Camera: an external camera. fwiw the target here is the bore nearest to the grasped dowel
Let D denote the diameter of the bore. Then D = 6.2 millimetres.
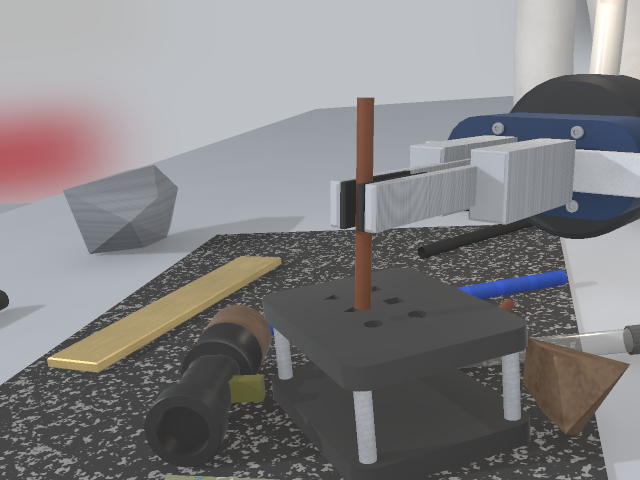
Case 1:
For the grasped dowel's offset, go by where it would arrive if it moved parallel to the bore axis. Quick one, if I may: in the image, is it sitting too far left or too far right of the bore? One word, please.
left

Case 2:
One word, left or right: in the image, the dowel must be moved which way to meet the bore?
right

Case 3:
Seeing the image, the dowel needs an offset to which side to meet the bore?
The right

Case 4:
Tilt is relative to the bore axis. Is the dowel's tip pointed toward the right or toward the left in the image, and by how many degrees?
Toward the left, 5°

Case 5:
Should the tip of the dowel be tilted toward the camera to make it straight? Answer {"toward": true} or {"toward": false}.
{"toward": false}

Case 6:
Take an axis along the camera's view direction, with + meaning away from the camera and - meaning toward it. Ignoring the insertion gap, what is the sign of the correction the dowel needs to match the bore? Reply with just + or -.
-

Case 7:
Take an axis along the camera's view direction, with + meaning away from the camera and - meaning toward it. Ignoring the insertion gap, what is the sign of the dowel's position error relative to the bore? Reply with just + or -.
+
